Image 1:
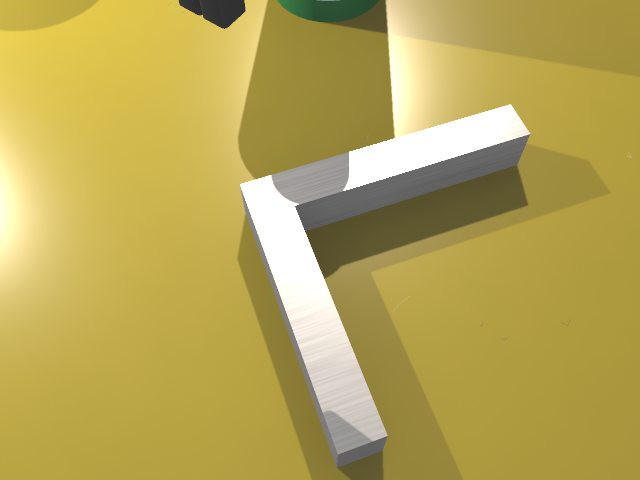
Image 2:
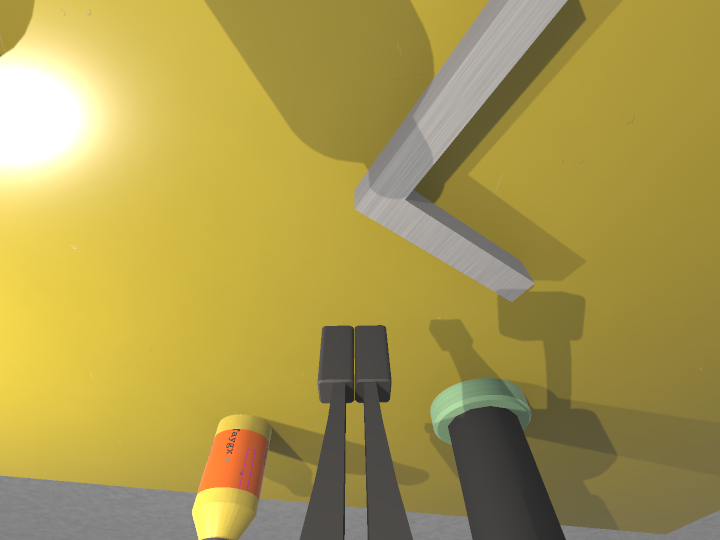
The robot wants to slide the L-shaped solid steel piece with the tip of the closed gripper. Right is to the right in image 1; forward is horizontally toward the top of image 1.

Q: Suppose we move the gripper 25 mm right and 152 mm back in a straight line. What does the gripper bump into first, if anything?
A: Nothing
